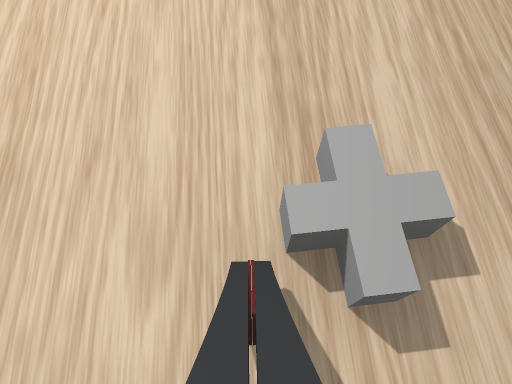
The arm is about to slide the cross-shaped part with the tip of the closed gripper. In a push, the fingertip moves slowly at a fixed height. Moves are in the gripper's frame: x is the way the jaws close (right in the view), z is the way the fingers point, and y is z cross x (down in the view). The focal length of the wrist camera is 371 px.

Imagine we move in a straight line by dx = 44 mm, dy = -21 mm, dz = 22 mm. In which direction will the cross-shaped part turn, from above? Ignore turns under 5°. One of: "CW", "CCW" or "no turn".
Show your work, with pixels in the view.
The push goes from (251, 274) to (346, 204).
In the view, it goes mostly right.
The center of mass is at (359, 213). Projected to the push's height, it's at (357, 217).
The push's line passes above the center of mass.
Pushing right, above the center of mass, turns it clockwise.
Answer: CW

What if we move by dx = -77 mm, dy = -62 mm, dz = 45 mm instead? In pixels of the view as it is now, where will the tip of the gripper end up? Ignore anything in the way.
(81, 108)

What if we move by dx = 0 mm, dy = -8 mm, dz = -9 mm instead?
(251, 270)

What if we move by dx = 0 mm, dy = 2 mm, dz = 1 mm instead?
(251, 276)
